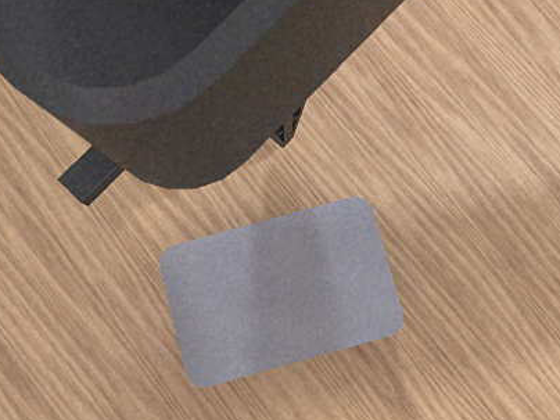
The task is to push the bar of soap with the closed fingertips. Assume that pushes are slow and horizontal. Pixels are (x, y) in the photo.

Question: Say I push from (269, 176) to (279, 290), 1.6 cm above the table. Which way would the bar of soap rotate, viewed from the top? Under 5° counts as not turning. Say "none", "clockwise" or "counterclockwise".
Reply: none
